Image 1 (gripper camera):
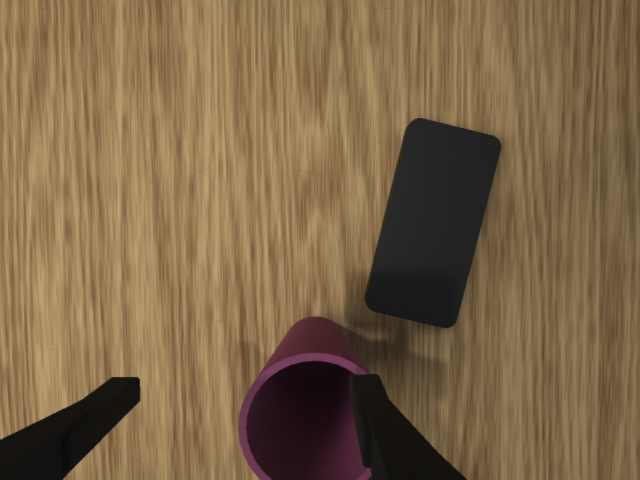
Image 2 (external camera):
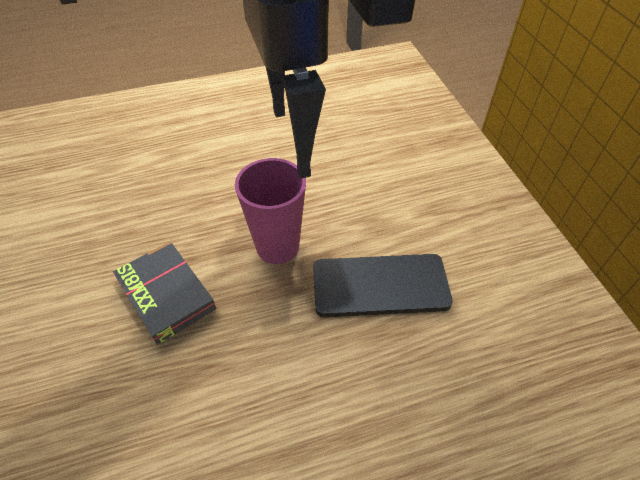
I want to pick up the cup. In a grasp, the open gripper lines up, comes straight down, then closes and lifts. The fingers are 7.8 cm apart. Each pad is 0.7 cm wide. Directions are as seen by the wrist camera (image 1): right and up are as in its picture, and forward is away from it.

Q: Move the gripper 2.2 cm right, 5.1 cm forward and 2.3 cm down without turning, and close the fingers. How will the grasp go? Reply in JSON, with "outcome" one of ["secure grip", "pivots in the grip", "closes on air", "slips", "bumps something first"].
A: {"outcome": "secure grip"}

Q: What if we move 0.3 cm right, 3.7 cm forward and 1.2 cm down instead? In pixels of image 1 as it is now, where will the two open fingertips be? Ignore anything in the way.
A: (186, 382) and (349, 380)

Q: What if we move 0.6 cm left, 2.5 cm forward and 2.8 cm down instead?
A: (155, 427) and (331, 425)

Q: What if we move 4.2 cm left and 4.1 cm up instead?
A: (28, 280) and (238, 278)

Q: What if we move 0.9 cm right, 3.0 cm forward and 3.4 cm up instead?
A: (192, 286) and (363, 285)
